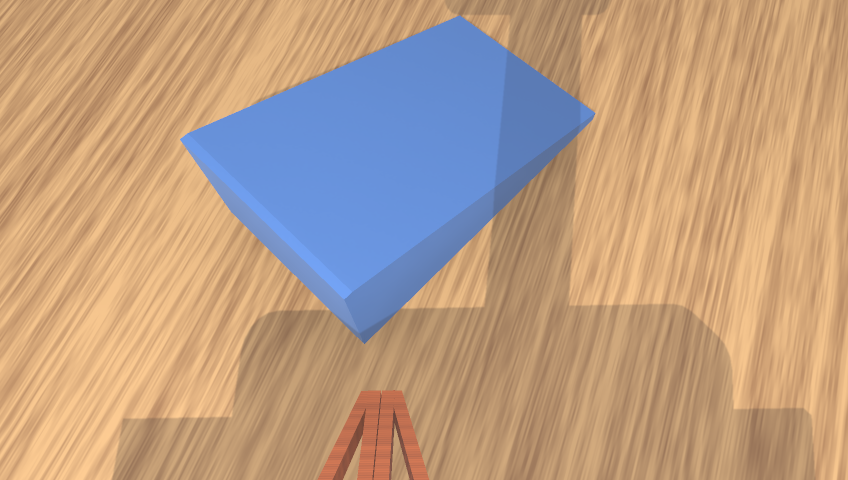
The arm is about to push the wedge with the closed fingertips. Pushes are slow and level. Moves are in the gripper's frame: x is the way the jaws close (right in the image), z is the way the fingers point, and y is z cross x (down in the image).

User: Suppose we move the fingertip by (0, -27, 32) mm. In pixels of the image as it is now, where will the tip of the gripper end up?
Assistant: (385, 208)

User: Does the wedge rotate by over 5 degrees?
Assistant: Yes.
